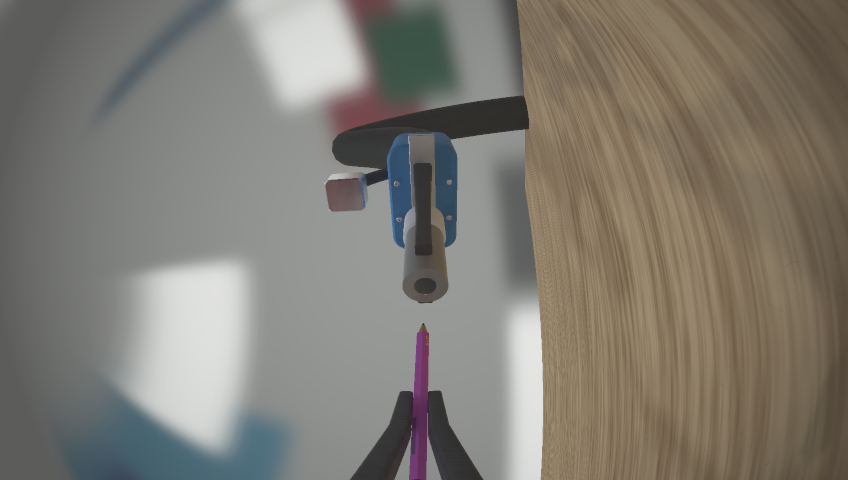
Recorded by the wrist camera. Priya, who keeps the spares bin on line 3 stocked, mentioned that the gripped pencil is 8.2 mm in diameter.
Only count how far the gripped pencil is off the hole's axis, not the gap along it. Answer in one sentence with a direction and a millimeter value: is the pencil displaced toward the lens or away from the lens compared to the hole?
It is displaced 32 mm away from the lens.
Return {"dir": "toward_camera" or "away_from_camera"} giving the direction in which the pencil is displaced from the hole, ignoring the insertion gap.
{"dir": "away_from_camera"}
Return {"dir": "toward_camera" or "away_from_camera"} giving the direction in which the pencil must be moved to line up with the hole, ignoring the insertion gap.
{"dir": "toward_camera"}
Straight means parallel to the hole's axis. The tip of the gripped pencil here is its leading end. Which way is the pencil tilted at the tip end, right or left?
Right
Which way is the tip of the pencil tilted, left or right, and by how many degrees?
Right, 2 degrees
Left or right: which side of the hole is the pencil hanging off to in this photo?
left
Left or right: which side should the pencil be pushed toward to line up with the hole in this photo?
right
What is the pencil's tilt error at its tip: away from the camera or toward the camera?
The tip is off by 5° away from the camera.
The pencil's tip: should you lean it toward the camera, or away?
toward
